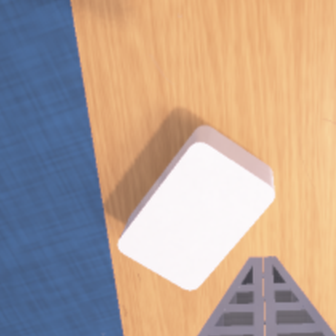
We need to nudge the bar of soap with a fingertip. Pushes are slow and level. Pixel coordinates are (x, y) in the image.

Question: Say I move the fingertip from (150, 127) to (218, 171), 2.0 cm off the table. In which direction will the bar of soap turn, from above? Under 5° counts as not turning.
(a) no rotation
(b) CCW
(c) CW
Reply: c
